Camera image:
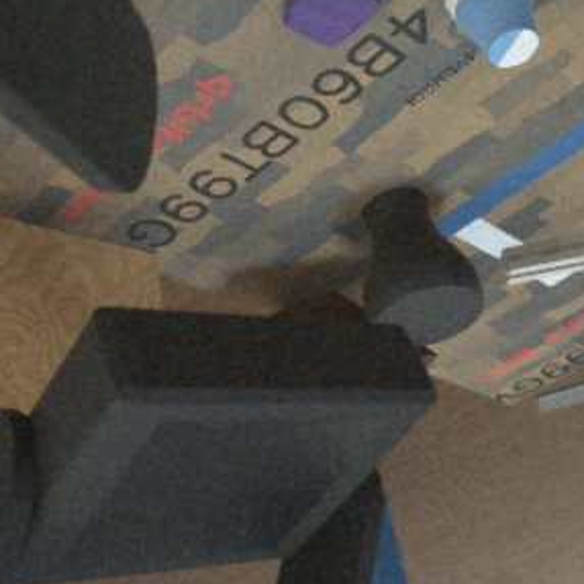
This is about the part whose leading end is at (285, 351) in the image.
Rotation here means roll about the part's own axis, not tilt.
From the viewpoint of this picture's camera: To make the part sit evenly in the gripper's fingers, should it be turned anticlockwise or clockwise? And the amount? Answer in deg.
Clockwise, 7°
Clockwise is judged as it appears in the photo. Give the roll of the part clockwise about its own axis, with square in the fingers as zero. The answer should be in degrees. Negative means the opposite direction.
-7
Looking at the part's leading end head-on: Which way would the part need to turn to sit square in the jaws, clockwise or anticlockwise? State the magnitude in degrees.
Clockwise, 7°
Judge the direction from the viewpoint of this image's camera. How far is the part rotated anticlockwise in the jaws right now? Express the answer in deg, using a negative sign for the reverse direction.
7
